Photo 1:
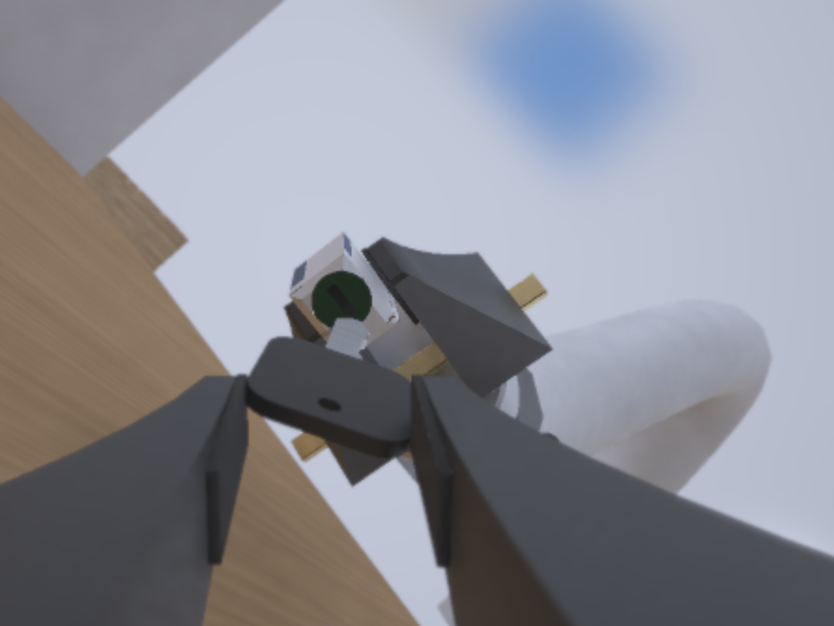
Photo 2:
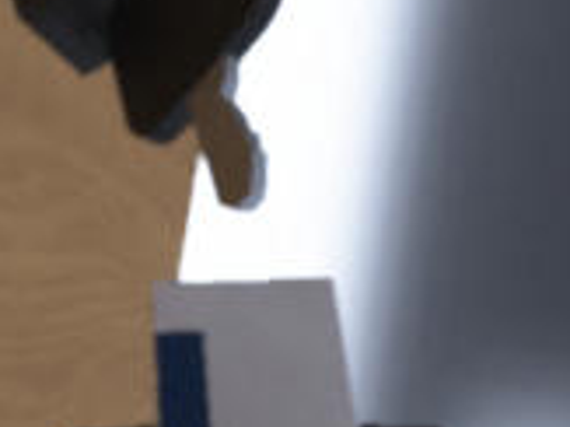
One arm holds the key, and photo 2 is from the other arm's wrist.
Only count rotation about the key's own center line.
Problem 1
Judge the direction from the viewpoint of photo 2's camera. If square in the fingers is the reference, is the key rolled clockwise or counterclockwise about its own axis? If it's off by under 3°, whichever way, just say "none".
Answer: counterclockwise
